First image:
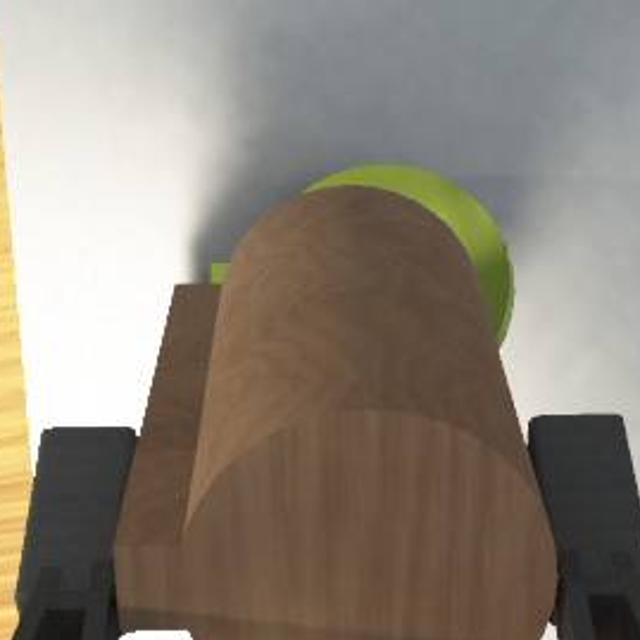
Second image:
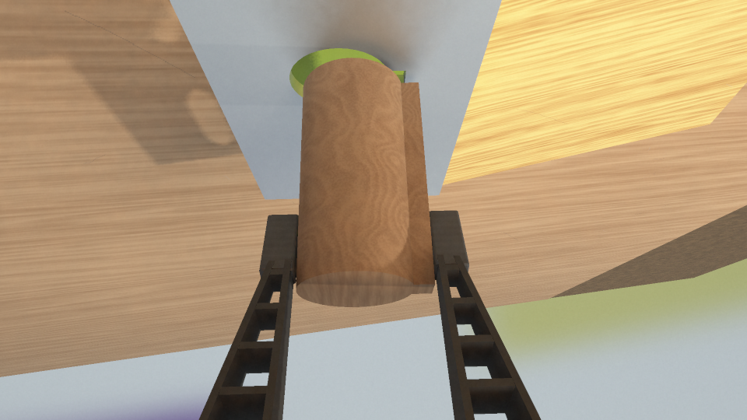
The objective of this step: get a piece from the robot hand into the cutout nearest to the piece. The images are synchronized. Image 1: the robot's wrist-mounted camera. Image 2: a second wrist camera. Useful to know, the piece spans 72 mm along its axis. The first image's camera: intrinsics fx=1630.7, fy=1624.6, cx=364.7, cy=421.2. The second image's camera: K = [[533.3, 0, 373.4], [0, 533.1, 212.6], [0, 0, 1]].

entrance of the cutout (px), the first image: (383, 295)
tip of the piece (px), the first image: (350, 312)
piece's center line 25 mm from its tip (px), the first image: (355, 384)
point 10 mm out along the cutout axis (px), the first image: (386, 314)
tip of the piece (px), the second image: (352, 92)
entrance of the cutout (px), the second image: (339, 80)
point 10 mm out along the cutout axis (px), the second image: (340, 104)
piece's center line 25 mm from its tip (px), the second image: (353, 152)
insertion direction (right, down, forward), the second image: [-0.03, -0.93, 0.35]
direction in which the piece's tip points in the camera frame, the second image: [-0.03, -0.90, 0.43]
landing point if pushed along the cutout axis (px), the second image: (352, 78)
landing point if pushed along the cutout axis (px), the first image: (349, 301)
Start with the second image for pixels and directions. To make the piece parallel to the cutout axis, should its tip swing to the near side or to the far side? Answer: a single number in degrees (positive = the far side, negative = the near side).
-4.9
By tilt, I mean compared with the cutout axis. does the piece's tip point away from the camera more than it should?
yes
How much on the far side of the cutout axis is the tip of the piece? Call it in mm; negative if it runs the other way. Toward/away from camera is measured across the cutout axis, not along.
-0.9
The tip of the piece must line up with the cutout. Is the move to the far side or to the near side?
far side
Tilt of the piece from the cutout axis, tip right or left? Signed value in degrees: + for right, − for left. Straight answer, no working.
0.3
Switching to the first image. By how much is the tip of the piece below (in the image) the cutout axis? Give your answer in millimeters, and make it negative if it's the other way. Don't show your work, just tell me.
0.8
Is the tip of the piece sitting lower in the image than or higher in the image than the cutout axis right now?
lower
